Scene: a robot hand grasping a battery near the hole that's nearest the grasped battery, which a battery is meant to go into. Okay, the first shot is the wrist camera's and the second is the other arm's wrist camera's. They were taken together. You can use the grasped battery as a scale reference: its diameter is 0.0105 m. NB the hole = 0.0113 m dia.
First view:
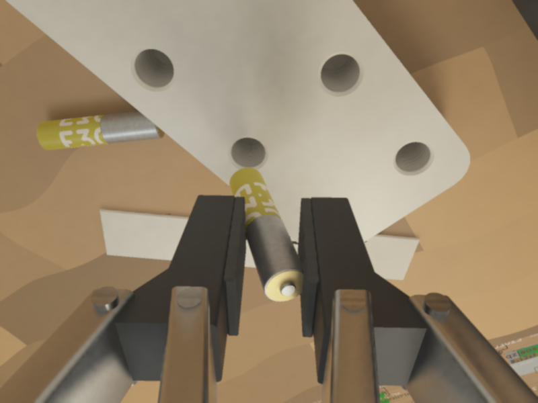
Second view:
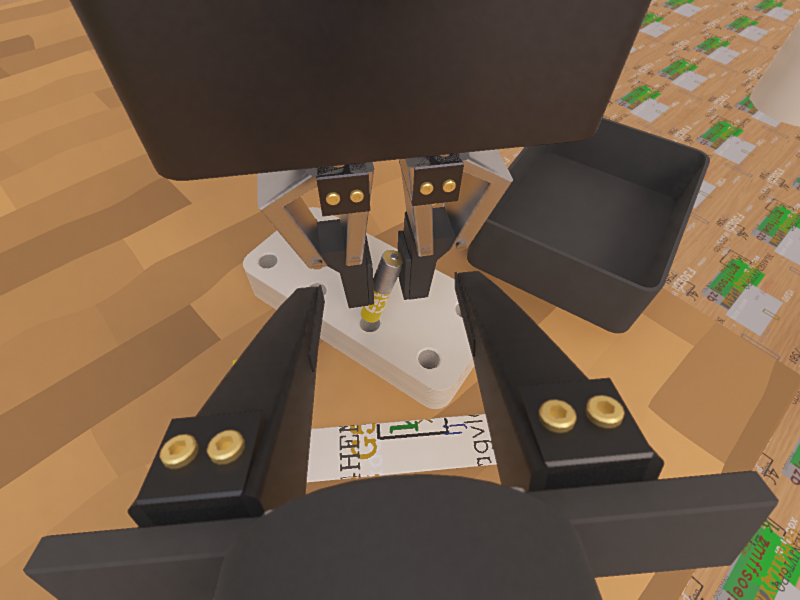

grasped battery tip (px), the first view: (245, 181)
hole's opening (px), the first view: (248, 154)
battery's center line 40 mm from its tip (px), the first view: (281, 273)
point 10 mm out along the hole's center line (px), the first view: (246, 170)
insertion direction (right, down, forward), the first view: [0.01, -0.58, 0.82]
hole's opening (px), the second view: (369, 322)
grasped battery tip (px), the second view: (370, 314)
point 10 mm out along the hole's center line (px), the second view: (369, 312)
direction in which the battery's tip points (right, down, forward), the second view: [-0.29, 0.60, 0.75]
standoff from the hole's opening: 12 mm
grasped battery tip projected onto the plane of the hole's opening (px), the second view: (370, 326)
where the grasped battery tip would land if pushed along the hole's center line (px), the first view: (248, 162)
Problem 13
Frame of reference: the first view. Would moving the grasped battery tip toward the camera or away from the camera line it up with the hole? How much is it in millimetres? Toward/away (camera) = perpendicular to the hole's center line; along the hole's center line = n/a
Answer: toward, 3 mm
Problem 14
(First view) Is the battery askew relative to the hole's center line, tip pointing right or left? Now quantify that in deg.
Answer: left, 16°
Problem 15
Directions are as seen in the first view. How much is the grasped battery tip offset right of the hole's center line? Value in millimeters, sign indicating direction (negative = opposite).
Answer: 0
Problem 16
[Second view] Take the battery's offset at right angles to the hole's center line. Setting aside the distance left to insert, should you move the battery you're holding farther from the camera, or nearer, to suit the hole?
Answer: Farther
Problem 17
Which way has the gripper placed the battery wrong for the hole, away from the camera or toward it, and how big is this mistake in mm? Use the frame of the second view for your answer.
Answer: Toward the camera, 3 mm.
